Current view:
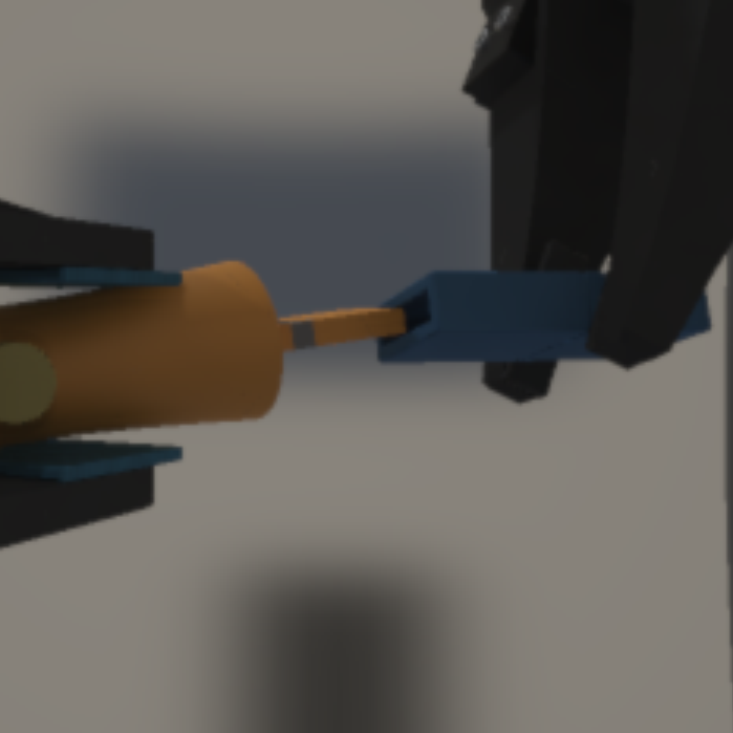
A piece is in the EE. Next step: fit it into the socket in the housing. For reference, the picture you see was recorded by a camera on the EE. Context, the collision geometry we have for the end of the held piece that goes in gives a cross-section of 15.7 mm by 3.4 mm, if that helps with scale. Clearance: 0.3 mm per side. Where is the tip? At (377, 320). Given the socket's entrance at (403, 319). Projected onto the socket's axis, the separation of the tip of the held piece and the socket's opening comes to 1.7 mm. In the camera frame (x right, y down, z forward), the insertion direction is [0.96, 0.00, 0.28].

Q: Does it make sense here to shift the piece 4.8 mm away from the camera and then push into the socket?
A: Not yet. That move goes the wrong way. Swing the piece's tail end 7 degrees up in the image and 6 degrees away from the camera, pivoting on its tip. Twist it 13 degrees counterclockwise, as seen from its tail end. Shift the piece 4.8 mm toward the camera. Then slide it straight in.
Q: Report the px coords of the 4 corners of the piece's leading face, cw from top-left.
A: (351, 309), (402, 307), (405, 332), (354, 331)
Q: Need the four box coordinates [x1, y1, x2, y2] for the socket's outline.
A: [379, 289, 430, 346]
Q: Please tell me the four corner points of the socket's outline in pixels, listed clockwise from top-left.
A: (379, 318), (426, 289), (430, 319), (381, 346)
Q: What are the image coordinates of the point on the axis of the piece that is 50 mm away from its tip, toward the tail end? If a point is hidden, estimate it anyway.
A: (13, 373)
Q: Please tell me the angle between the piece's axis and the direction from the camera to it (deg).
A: 62 degrees
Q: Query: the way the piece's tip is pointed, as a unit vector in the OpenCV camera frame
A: [0.92, -0.13, 0.37]
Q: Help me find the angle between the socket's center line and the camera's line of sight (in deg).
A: 66 degrees
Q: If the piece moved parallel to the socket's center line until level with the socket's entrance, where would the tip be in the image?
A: (389, 320)
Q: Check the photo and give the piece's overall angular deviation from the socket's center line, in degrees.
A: 9 degrees
